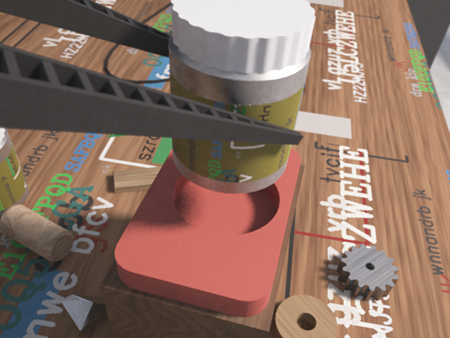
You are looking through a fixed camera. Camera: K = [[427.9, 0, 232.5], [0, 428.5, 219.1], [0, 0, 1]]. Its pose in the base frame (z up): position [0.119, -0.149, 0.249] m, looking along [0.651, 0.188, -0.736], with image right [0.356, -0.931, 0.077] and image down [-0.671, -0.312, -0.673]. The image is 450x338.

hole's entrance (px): x=226, y=194
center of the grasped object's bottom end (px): x=229, y=157
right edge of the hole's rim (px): x=279, y=199
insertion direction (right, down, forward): [-0.08, 0.67, 0.74]
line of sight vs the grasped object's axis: 50.9°
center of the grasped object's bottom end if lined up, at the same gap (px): x=230, y=157
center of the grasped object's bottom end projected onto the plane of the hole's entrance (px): x=226, y=194
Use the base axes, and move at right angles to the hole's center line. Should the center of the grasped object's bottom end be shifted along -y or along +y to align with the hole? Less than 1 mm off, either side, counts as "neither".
neither
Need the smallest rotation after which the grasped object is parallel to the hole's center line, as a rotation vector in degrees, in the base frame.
[0, 0, 0]
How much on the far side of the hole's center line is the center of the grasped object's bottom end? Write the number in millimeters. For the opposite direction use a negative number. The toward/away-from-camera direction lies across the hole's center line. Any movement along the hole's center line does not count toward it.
0.2
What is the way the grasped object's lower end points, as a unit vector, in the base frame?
[0.00, 0.00, -1.00]
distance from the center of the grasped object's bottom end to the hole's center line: 0.3 mm
